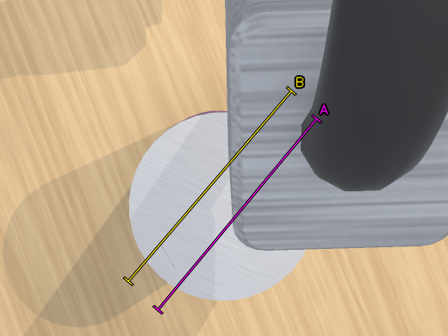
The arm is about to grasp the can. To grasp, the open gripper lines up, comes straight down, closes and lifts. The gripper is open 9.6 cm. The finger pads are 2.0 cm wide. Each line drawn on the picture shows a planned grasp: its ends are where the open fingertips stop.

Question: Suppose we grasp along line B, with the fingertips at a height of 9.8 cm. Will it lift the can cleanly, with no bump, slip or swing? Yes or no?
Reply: Yes
